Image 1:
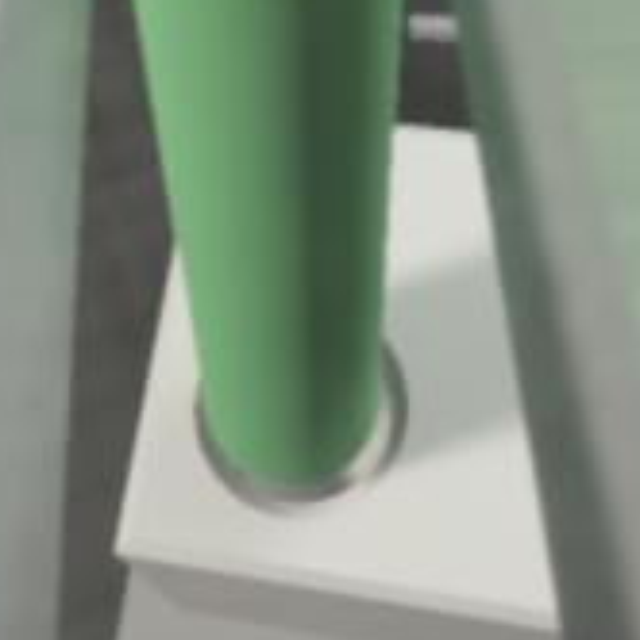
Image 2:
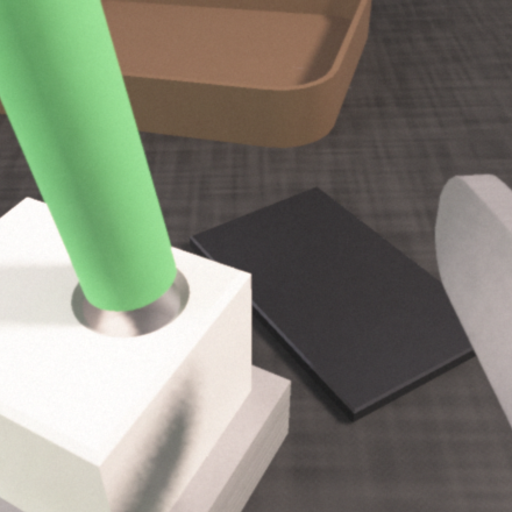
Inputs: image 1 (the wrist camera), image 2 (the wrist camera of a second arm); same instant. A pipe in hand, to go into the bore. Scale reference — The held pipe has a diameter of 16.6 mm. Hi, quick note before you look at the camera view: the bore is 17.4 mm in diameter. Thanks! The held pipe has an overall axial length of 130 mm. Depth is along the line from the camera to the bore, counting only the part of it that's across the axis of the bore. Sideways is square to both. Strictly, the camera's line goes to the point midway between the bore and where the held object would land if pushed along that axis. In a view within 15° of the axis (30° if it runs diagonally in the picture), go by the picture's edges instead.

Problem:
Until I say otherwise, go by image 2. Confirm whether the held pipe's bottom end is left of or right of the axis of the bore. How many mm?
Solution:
0 mm

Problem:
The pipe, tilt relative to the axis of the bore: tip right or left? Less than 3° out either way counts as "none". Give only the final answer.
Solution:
right

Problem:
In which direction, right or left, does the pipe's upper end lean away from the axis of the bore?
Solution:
left

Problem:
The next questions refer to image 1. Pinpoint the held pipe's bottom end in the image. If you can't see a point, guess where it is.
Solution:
(291, 396)

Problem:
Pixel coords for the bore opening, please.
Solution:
(299, 404)

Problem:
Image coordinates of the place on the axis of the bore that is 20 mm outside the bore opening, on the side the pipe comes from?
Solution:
(270, 345)

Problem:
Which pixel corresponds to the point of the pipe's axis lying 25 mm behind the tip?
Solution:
(285, 293)

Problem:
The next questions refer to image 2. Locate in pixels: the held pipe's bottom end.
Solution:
(129, 276)

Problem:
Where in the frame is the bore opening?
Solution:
(130, 294)

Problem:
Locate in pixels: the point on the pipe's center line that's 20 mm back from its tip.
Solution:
(96, 182)

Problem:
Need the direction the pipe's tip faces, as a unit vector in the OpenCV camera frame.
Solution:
[0.20, 0.71, 0.68]

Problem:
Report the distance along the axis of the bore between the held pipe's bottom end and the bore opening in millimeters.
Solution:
4 mm

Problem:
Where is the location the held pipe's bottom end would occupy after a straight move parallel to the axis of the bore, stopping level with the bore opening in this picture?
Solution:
(132, 293)

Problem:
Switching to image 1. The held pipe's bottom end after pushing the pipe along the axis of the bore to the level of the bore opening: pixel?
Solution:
(297, 407)
